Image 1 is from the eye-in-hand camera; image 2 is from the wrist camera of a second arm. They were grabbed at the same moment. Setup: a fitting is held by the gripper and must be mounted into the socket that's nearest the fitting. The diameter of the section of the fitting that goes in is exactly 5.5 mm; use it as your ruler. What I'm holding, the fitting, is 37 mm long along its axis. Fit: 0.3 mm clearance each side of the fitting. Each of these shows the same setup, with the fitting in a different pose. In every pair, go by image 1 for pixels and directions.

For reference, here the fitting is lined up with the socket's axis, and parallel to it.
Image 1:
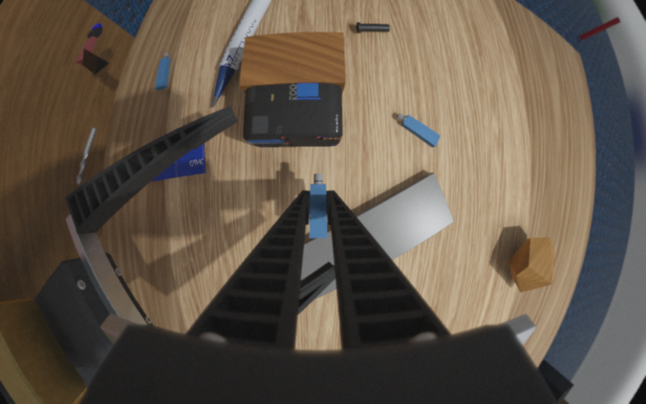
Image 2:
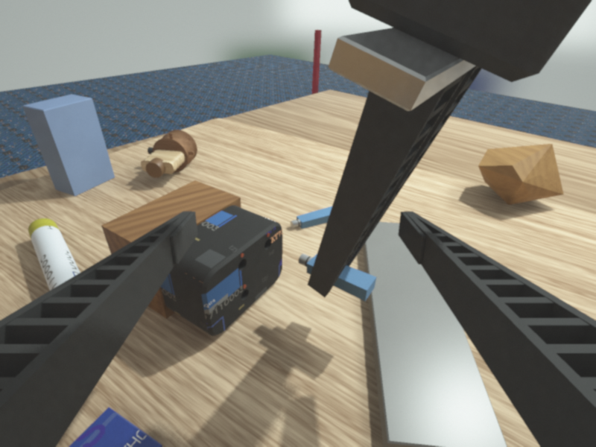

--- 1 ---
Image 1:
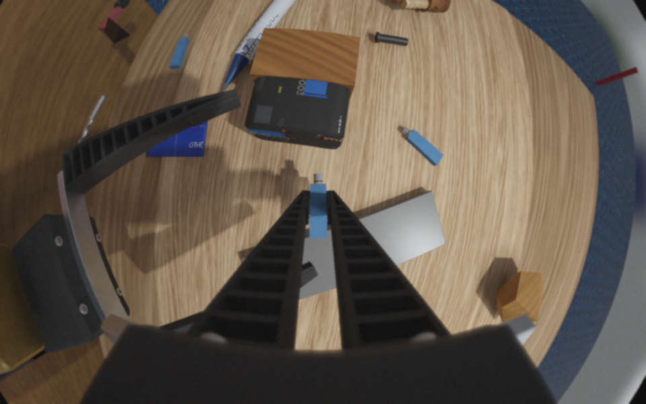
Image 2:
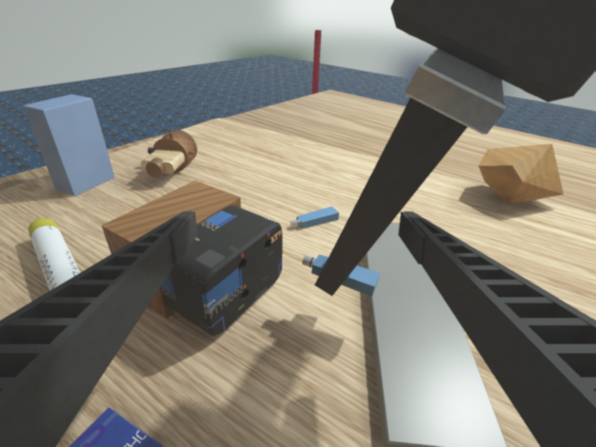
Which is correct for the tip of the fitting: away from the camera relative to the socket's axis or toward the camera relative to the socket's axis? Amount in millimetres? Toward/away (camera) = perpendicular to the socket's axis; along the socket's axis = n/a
away, 2.5 mm

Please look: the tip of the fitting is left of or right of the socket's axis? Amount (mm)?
right, 2.7 mm
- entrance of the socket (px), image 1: (319, 137)
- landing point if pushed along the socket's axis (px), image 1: (323, 139)

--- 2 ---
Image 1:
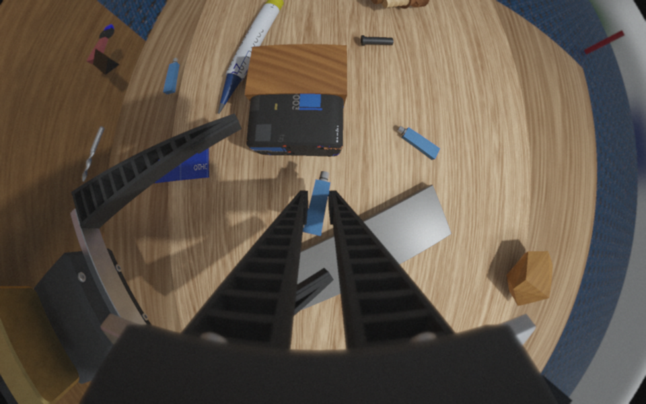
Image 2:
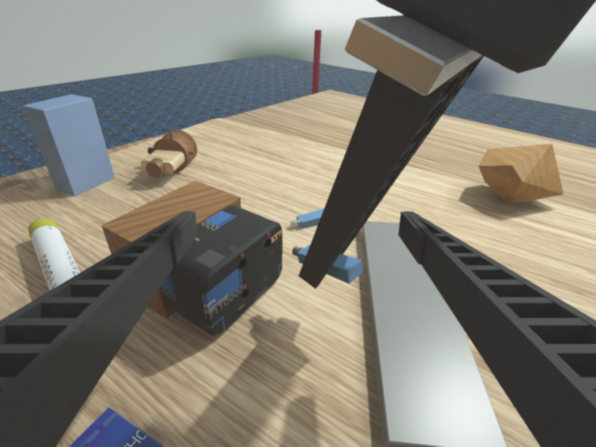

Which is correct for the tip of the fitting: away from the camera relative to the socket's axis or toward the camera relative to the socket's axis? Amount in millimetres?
away, 0.2 mm

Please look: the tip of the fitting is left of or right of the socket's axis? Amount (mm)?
right, 4.1 mm
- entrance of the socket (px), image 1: (319, 148)
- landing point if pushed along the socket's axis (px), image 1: (325, 148)

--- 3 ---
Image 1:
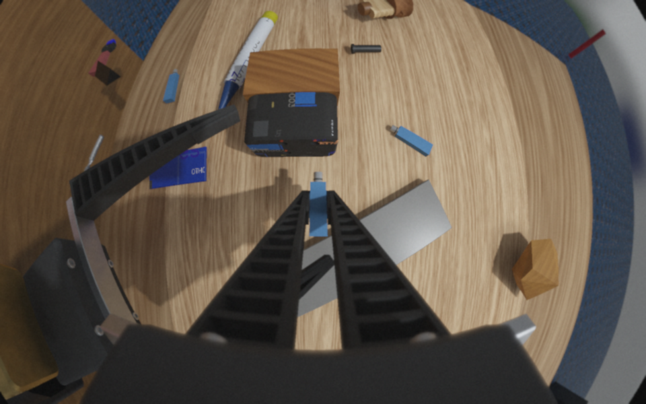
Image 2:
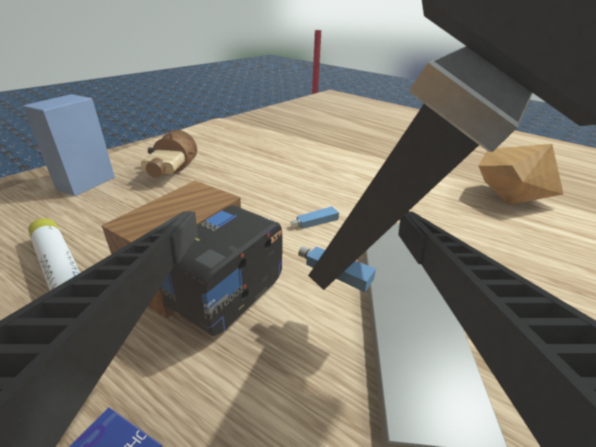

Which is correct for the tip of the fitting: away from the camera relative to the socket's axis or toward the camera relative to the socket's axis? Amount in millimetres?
toward, 2.8 mm

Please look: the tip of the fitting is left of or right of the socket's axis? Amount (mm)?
right, 1.9 mm
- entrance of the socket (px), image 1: (315, 143)
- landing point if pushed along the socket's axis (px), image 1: (318, 141)

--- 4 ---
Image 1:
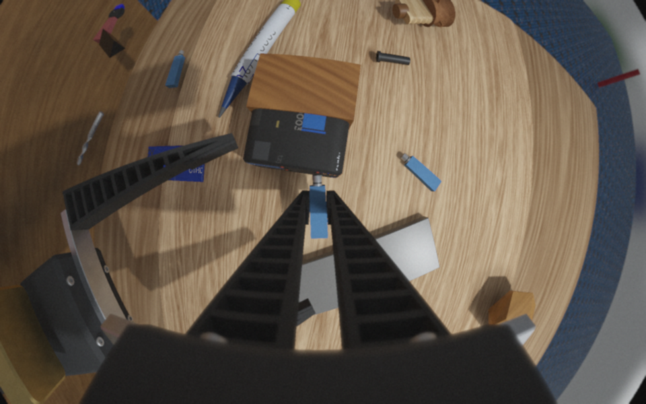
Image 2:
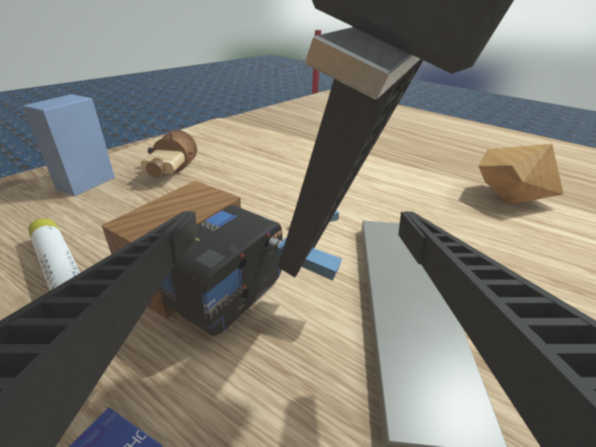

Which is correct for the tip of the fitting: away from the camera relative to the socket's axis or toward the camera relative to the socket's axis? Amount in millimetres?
toward, 1.8 mm

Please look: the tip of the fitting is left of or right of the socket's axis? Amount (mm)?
0.0 mm
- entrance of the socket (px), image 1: (317, 172)
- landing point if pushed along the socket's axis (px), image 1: (317, 172)
